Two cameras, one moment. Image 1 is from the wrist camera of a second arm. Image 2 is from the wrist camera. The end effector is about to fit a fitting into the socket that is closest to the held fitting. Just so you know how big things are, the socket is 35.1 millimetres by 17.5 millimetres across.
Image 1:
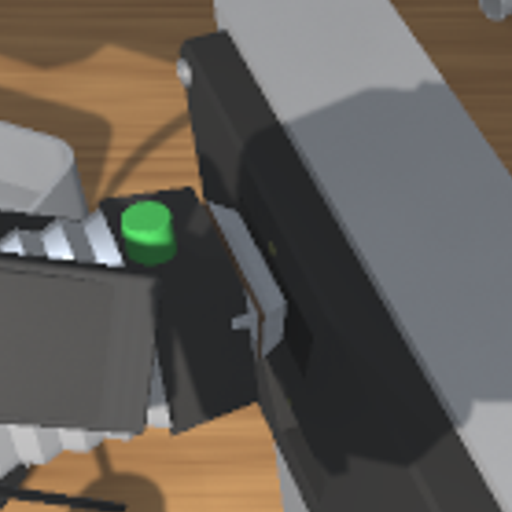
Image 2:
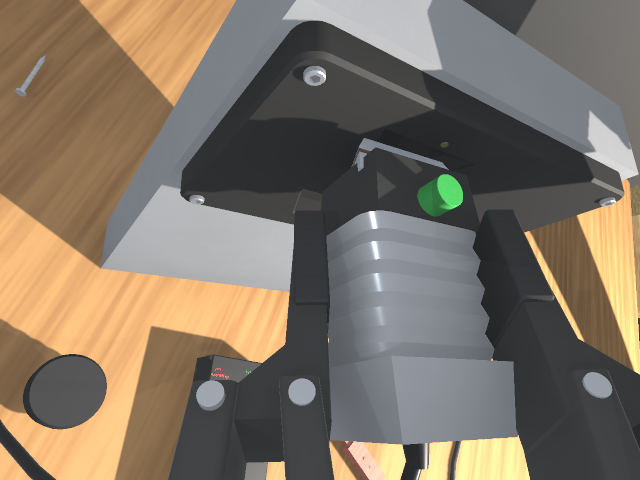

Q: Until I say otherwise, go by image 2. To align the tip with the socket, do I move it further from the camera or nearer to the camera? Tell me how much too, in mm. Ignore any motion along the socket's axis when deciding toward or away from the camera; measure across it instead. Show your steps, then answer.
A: Image 2: tip at (390,161), socket at (411,163)
Image 1: tip at (264,284), socket at (278,300)
Let g be the gap along the axis, d the offset away from image 2's camera, and s the offset to the right in image 2
s ≈ -5.8 mm
In image 2 it looks -1.2 mm out along the axis: 0.88 g + 0.47 d + 0.01 s = -1.2
In image 1 it looks -3.5 mm across the axis (down is positive): 1.0 d + 0.02 s = -3.5
Solving: g = 0.5 mm, d = -3.4 mm
So: further, 3.4 mm

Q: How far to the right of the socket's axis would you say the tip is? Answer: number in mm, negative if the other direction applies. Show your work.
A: Tip at (390,161), socket at (411,163)
Gap along the axis ≈ 0.5 mm
Pushed straight in, it lands at (390,160)
Its miss has a component of 20.9 px to the left
Scale that way ≈ 3.61 px/mm
Offset = 20.9 / 3.61 = 5.8 mm
So: -5.8

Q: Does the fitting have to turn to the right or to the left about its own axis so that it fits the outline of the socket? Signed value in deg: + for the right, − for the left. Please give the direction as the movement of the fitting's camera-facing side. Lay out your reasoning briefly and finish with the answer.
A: Across its tip, its midline runs from (352,150) to (425,172)
Matched to the socket, that would run from (354,148) to (422,173)
So it's rolled about 4° to the left
So: +4
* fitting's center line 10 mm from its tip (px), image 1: (209,298)
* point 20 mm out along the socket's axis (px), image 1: (167,334)
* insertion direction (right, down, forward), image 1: [0.92, -0.32, 0.22]
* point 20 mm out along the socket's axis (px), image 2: (418,229)
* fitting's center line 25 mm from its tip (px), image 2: (398,245)
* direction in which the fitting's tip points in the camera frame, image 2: [-0.02, -0.93, 0.36]
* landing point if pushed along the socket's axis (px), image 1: (266,283)
